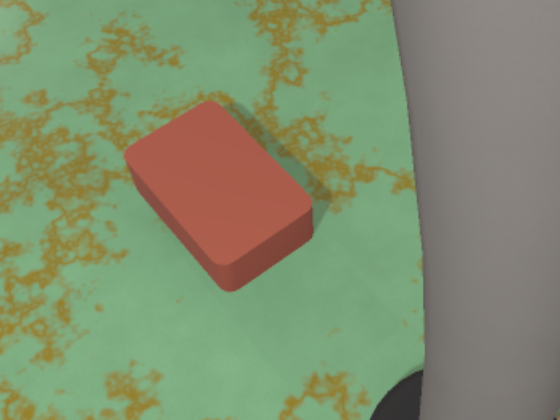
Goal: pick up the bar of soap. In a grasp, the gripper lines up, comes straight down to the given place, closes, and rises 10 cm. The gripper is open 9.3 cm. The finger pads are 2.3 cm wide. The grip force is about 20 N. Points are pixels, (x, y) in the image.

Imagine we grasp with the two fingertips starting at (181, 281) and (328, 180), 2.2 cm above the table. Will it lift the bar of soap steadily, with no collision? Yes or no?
Yes
